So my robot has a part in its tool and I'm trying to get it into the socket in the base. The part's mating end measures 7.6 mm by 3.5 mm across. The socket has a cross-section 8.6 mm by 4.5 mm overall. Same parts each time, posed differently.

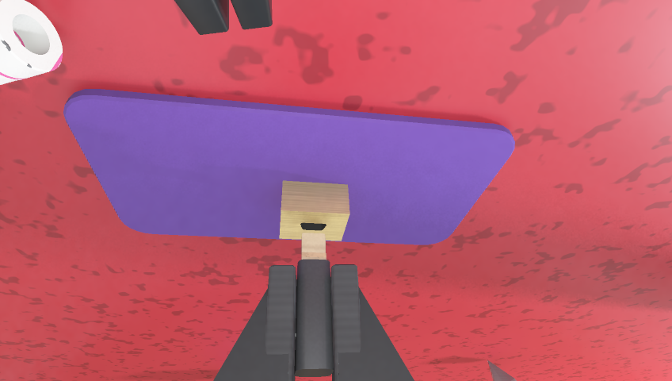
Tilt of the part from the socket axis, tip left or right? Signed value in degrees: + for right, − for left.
0
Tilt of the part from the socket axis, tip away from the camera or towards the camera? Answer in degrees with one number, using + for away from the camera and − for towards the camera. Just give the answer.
0

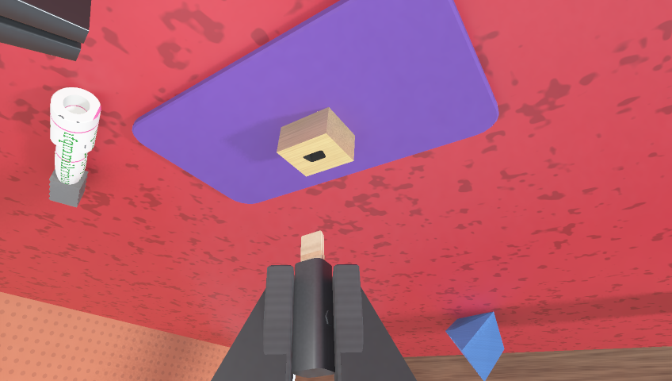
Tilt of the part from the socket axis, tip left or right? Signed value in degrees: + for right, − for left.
-5
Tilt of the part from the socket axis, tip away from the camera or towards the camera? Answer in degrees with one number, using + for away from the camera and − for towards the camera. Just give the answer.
5

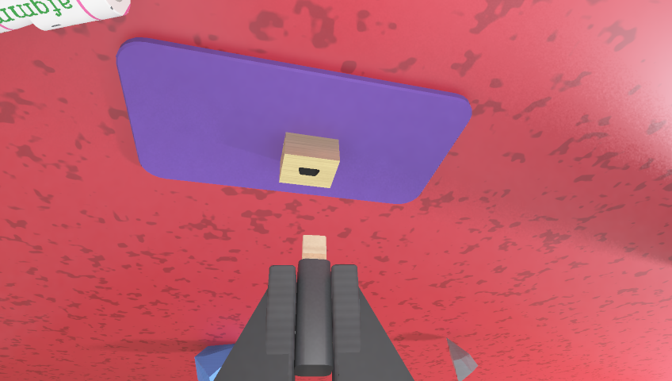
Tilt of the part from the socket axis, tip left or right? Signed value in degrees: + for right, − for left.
1
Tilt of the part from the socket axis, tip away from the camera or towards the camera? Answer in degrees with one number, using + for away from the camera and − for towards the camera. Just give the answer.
4
